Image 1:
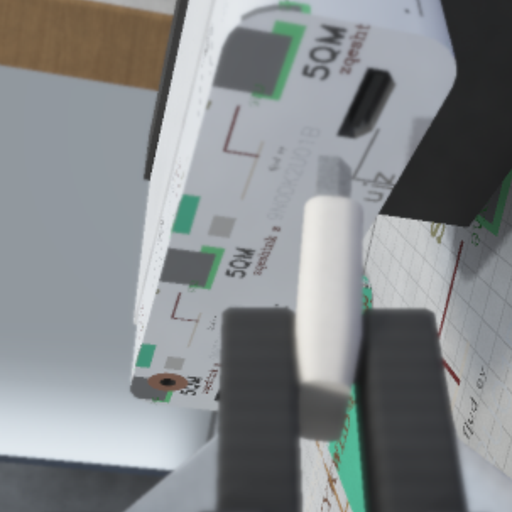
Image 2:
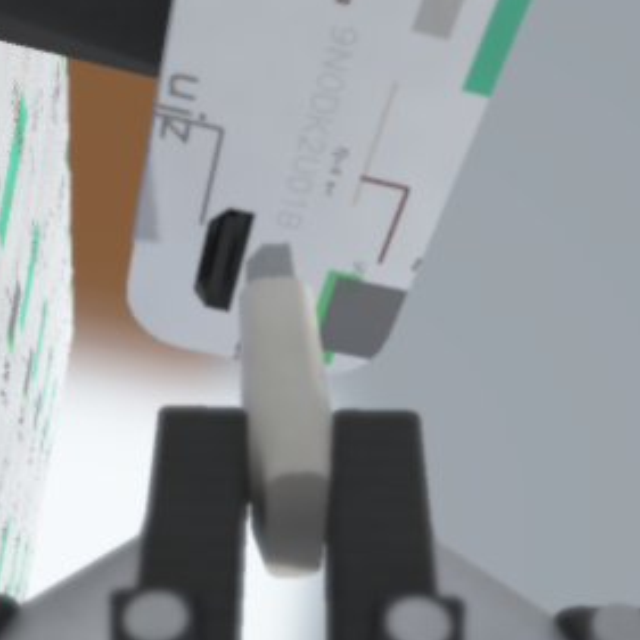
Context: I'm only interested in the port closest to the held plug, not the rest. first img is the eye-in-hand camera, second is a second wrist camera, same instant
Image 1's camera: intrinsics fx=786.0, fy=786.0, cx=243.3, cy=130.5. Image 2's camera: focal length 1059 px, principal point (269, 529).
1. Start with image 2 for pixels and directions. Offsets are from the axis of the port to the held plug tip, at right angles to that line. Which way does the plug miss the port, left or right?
right

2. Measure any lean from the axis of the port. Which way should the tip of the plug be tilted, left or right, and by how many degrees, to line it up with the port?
Right, 6 degrees

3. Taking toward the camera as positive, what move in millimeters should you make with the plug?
-4.5 mm

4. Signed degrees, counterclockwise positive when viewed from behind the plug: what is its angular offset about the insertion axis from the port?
+13
